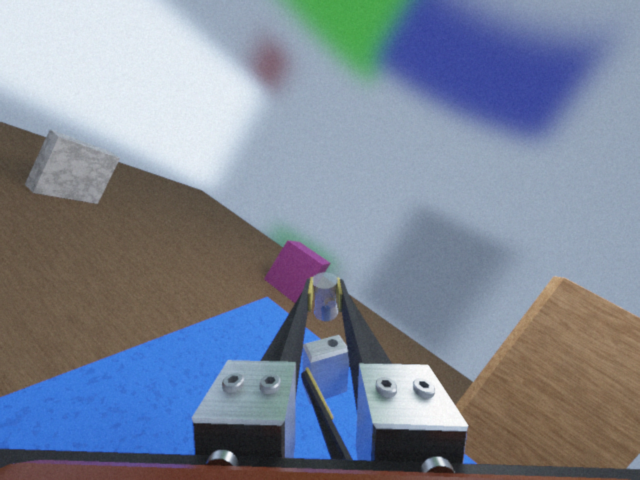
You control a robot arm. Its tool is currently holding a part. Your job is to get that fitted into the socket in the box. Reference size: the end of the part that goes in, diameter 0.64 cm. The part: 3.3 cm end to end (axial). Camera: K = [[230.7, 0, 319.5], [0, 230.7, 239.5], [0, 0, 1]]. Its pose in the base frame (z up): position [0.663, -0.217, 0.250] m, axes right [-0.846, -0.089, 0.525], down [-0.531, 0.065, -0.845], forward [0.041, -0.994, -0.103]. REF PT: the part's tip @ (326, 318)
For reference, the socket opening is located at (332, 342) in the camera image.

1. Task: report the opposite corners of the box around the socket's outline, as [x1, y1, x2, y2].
[327, 339, 338, 347]

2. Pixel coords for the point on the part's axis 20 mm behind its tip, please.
(325, 295)

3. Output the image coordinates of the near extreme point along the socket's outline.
(332, 346)

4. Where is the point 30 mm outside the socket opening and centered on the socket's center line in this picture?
(334, 302)

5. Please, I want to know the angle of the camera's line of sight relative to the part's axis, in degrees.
43.4

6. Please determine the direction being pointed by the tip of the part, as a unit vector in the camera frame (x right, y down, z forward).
[0.04, 0.88, 0.47]

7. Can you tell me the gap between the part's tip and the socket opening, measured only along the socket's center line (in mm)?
11.7

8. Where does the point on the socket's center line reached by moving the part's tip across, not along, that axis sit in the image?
(333, 327)

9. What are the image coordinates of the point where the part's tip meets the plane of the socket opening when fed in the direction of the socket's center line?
(325, 332)

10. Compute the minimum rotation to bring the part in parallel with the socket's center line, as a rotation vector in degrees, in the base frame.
[10, -3, -5]

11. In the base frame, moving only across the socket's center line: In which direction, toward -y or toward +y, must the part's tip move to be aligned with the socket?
+y

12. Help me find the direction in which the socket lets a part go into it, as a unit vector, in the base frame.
[-0.48, -0.22, -0.85]

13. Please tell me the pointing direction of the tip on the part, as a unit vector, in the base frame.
[-0.48, -0.41, -0.77]

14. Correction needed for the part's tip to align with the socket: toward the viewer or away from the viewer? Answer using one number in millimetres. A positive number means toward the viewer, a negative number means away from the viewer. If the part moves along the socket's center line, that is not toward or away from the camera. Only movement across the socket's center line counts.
9.7

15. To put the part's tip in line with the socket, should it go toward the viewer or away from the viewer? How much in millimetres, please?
9.7 mm toward

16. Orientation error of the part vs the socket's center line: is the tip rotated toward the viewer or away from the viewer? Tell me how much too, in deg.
11.6° away

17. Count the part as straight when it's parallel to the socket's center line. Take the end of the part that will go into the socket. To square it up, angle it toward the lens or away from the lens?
Toward the lens

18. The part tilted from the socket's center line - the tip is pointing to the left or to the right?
Right

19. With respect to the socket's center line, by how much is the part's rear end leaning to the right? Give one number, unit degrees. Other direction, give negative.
-3.0
